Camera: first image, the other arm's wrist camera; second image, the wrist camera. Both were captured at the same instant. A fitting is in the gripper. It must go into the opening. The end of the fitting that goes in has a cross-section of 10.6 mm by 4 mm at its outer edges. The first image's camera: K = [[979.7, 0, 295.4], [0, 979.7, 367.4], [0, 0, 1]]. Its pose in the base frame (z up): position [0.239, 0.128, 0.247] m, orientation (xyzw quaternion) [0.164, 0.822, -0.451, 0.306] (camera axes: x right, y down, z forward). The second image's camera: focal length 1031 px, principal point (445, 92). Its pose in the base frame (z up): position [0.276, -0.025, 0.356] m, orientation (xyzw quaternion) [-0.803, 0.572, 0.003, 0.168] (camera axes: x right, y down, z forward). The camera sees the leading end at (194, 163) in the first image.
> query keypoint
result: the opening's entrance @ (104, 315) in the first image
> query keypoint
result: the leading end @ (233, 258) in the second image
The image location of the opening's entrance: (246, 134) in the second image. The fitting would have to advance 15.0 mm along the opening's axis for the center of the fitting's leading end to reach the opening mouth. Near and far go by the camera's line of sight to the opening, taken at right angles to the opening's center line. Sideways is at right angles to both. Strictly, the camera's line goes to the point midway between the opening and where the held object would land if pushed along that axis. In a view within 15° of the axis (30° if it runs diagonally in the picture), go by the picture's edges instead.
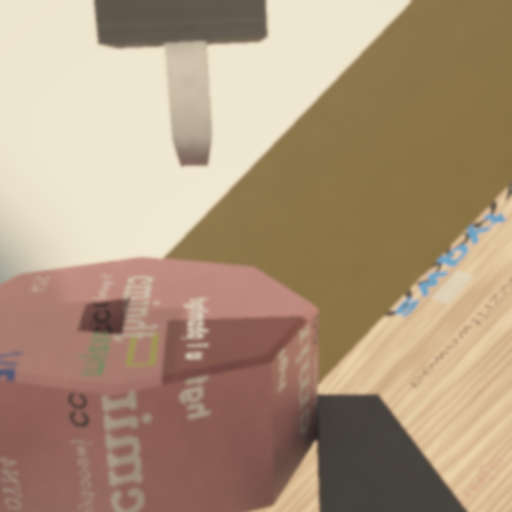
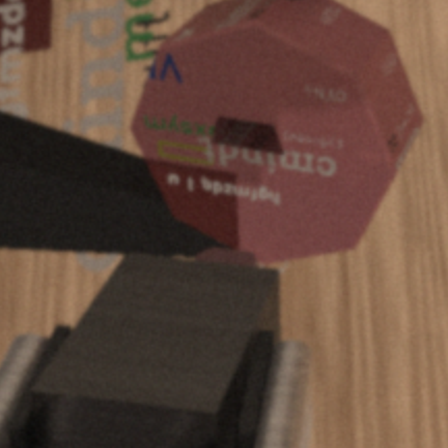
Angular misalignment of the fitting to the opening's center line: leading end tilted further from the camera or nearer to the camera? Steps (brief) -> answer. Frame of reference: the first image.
If it were straight, the fitting would be seen about 79° from end-on
It's seen about 85° from end-on
Its back end leans 85 - 79 = 6° further from the camera, so its leading end points nearer to the camera
So: nearer
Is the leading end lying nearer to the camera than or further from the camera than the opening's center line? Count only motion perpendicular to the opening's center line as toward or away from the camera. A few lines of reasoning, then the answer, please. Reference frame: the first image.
The first image: leading end at (194, 163), opening at (104, 315)
The second image: leading end at (233, 258), opening at (246, 134)
Let g be the gap along the axis, d the offset away from the first image's camera, and s the offset to the right in the first image
s ≈ 10.4 mm
In the first image it looks 15.0 mm out along the axis: 0.94 g + 0.34 d - 0.02 s = 15.0
In the second image it looks 9.1 mm across the axis (right is positive): 0.77 d + 0.64 s = 9.1
Solving: g = 15.0 mm, d = 3.2 mm
So: further
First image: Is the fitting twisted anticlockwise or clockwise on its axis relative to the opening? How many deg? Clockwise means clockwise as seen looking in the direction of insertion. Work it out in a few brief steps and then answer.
Across its leading end, its midline runs from (181, 164) to (208, 162)
Matched to the opening, that would run from (181, 164) to (208, 162)
So it's rolled about 0°
So: 0°
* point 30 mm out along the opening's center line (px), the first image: (77, 12)
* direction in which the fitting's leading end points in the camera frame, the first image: [0.04, 0.96, 0.29]
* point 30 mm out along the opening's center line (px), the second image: (145, 256)
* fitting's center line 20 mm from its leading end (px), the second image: (182, 356)
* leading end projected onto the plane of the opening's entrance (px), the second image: (274, 199)
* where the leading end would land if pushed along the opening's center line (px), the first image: (201, 300)
